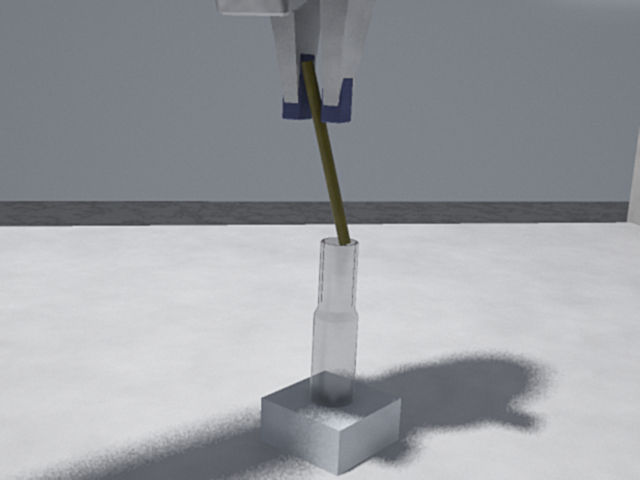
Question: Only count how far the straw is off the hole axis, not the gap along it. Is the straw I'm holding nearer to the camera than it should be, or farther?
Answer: It's nearer than it should be.
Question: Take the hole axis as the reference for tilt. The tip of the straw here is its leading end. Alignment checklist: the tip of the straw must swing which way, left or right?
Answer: left
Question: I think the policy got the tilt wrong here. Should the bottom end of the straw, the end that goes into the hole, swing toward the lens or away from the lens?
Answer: toward
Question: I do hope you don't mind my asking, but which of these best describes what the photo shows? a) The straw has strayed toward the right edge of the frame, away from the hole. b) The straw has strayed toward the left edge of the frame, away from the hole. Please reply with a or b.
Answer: a
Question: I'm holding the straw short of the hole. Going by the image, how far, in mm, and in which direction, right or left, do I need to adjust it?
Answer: 2.4 mm, left
